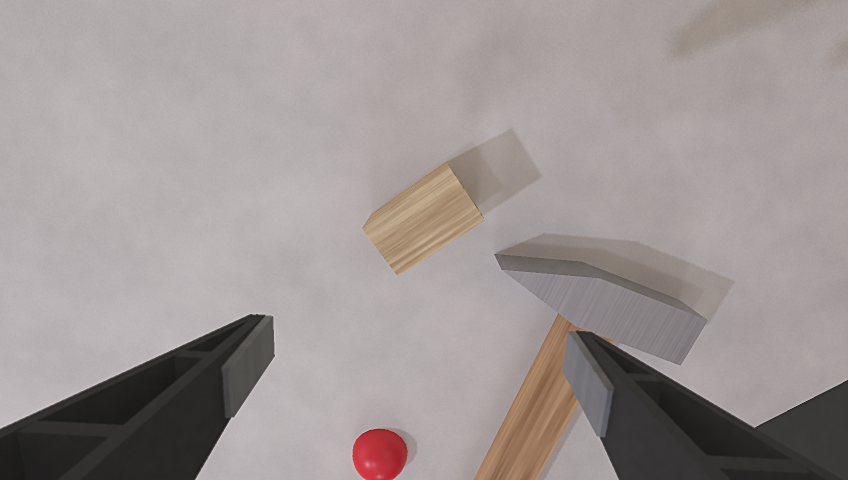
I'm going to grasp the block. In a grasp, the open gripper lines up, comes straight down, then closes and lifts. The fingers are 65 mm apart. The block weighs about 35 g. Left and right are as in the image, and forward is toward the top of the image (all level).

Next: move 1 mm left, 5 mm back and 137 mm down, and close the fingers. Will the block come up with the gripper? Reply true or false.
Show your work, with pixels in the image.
Open fingertips: (361, 223) and (485, 229)
Their height above the table: 24 mm
Way in: clear.
The fingers overlap it by 13 mm from their tips.
Width at the pads: 56 mm
Once gripped, the pads press on it about 10° from head-on.
Weight: about 35 g
Center of mass: (423, 216), 5 mm horizontally from the middle of where it's gripped
The pads can hold that.
Answer: true
